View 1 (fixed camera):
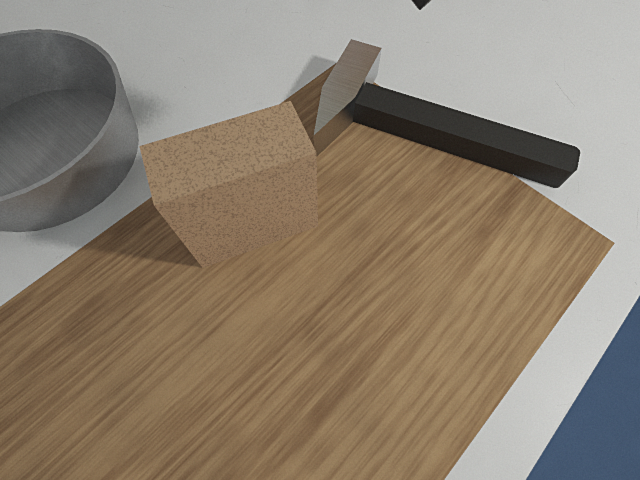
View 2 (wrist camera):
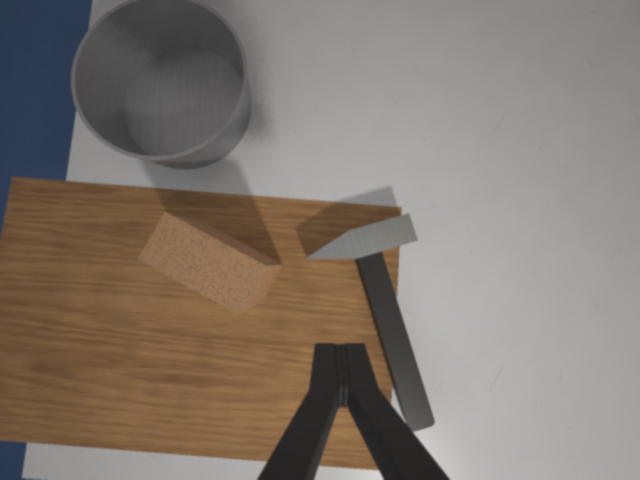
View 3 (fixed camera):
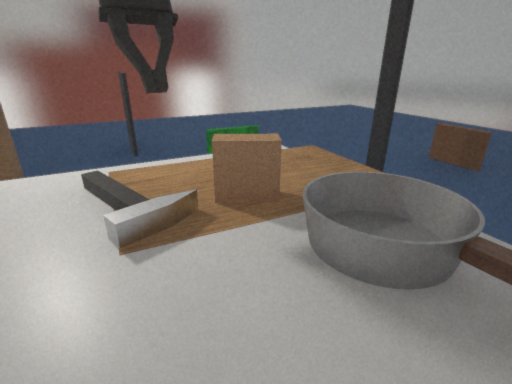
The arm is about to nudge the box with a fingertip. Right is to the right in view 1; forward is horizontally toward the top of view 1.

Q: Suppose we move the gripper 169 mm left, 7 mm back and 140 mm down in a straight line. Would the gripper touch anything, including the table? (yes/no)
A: yes
